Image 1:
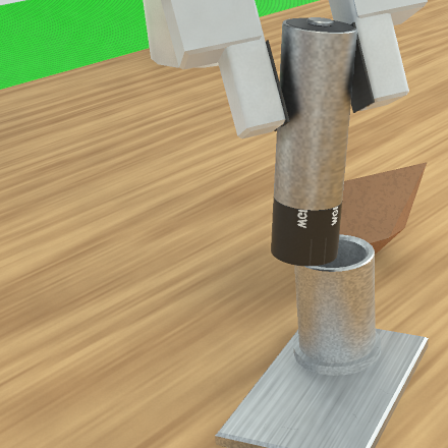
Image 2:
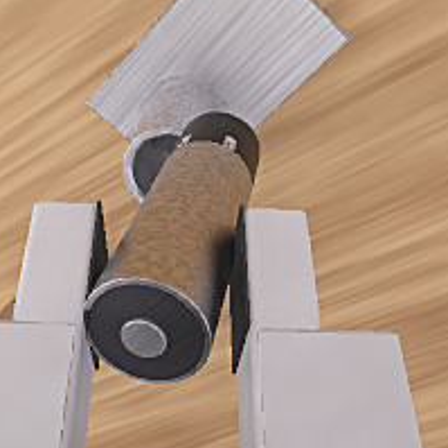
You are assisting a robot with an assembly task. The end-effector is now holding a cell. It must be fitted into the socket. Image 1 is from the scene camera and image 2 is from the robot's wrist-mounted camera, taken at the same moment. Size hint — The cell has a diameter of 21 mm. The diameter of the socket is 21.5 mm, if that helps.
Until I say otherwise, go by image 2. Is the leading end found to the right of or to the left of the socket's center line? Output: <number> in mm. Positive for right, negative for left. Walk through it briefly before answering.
Leading end at [219, 150], socket at [169, 172]
Gap along the axis ≈ 7.2 mm
Pushed straight in, it lands at [220, 139]
Its miss has a component of 43.5 px right
Scale that way ≈ 3.69 px/mm
Offset = 43.5 / 3.69 = 11.8 mm
So: 11.8

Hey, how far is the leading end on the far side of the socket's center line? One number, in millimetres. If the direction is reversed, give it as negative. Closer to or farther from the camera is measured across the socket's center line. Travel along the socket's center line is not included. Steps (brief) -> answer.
Image 2: leading end at [219, 150], socket at [169, 172]
Image 1: leading end at [304, 252], socket at [334, 251]
Let g be the gap along the axis, d the offset away from image 2's camera, and s the offset to the right in image 2
s ≈ 11.8 mm
In image 2 it looks -8.8 mm out along the axis: 0.46 g + 0.89 d - 0.07 s = -8.8
In image 1 it looks -0.1 mm out along the axis: 0.89 g + 0.44 d - 0.08 s = -0.1
Solving: g = 7.2 mm, d = -12.7 mm
So: -12.7

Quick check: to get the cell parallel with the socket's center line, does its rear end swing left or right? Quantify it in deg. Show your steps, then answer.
Leading end at [219, 150]
50 mm back along its center line: [174, 261]
If it were straight, that would be at [206, 262]
The difference has a component of 31.7 px left
At about 5.48 px/mm, that's 31.7 / 5.48 = 5.8 mm
Its rear end leans asin(5.8 / 50) = 7° that way, so its leading end points right
So: Right, 7°

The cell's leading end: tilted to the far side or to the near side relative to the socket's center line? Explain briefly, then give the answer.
If it were straight, the cell would be seen about 24° from end-on
It's seen about 26° from end-on
Its rear end leans 26 - 24 = 2° to the far side, so its leading end points to the near side
So: Near side
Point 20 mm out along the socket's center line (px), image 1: [332, 196]
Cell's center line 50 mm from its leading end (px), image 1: [315, 95]
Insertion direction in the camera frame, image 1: [0.01, 0.88, 0.48]
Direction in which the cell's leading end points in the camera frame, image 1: [-0.09, 0.90, 0.43]
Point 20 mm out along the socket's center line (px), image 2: [160, 208]
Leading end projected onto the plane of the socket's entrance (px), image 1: [305, 273]

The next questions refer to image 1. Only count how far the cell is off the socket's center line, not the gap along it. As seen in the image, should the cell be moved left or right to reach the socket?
Right

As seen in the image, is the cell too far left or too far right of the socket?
Too far left
